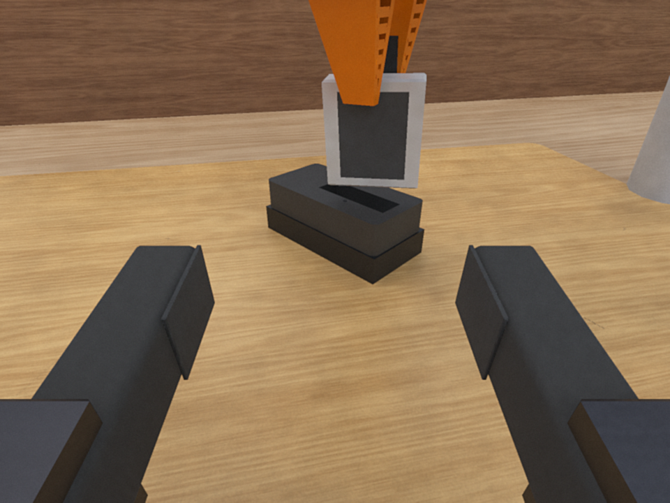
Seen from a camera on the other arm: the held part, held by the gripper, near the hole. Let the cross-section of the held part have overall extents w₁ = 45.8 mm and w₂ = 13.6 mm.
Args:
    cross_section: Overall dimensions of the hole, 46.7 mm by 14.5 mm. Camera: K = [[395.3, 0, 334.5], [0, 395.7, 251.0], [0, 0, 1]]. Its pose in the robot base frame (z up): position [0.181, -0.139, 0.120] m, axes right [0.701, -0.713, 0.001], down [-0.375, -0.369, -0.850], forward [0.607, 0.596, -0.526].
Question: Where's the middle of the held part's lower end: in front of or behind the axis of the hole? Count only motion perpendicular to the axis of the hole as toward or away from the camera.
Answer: In front

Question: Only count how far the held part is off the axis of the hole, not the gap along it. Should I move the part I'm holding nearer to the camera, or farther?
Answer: I should move it farther.

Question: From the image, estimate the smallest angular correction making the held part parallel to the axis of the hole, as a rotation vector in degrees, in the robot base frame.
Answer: [-1, 4, 0]

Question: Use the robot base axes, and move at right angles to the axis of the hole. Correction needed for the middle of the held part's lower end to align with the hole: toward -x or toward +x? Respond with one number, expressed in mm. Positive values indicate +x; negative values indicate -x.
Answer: -2.7

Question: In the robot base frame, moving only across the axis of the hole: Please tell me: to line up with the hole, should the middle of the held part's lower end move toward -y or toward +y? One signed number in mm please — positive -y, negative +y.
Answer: -8.3

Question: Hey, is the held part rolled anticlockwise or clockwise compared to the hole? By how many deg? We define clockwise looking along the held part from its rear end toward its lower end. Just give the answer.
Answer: Anticlockwise, 33°

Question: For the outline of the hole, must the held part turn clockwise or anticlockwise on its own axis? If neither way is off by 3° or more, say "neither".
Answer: Clockwise

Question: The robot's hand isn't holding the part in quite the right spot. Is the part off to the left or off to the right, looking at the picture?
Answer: It's off to the right.

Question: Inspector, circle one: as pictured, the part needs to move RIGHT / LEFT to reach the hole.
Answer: Left

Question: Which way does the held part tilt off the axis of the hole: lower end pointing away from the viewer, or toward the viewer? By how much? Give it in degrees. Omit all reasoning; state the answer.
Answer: Away, 4°

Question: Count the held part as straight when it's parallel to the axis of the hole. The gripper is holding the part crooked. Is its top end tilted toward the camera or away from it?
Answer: toward

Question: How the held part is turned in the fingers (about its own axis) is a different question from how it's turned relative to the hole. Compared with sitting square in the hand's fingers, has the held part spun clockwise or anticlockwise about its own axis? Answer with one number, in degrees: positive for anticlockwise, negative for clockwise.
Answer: 19

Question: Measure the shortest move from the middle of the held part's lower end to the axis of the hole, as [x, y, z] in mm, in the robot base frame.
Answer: [-2.7, 8.3, 0.0]

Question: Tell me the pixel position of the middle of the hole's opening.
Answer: [357, 195]

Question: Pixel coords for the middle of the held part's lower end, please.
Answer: [373, 181]

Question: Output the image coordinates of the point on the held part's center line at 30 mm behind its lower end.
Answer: [373, 124]

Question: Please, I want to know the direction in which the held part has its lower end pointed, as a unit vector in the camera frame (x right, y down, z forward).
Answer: [0.05, 0.82, 0.58]

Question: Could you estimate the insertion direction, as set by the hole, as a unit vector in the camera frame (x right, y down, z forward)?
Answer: [0.00, 0.85, 0.53]

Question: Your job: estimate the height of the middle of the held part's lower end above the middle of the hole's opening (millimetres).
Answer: 9.5 mm

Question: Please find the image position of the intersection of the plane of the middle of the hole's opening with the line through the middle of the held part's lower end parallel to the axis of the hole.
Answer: [372, 198]

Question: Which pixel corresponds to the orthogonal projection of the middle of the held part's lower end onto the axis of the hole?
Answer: [358, 179]

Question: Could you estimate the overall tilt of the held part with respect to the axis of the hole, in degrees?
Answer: 4°

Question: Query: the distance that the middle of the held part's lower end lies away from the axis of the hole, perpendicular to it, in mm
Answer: 8.7 mm
